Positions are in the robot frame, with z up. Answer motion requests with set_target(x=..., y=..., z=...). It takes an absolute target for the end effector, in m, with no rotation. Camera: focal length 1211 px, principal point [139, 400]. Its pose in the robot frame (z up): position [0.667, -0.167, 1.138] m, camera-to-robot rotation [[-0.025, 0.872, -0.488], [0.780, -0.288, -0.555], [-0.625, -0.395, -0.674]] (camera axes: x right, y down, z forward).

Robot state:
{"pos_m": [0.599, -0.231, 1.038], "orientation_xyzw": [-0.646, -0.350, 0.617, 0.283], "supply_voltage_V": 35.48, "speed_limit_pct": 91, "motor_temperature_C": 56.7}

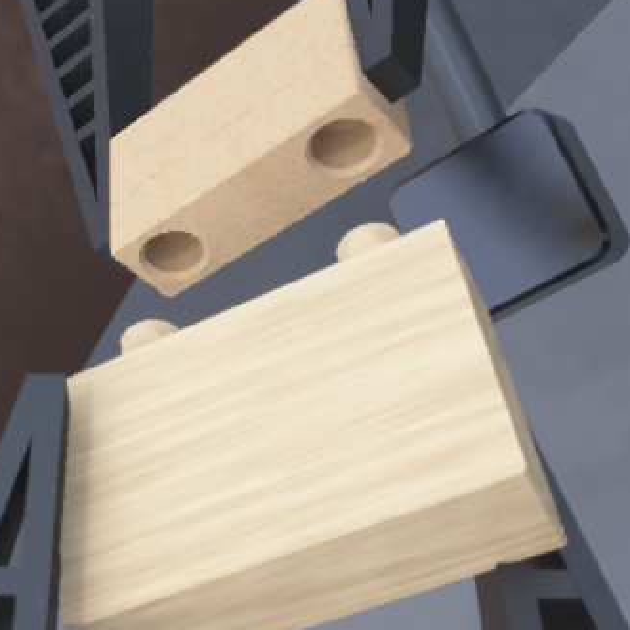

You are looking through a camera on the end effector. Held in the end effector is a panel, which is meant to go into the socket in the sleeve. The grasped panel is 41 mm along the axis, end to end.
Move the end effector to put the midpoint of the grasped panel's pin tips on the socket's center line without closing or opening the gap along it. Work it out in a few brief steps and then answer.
Now at [0.599, -0.231, 1.038]
Move by [0.001, -0.002, -0.006]
x: 0.599 + 0.001 = 0.600
y: -0.231 - 0.002 = -0.233
z: 1.038 - 0.006 = 1.032
=> set_target(x=0.600, y=-0.233, z=1.032)
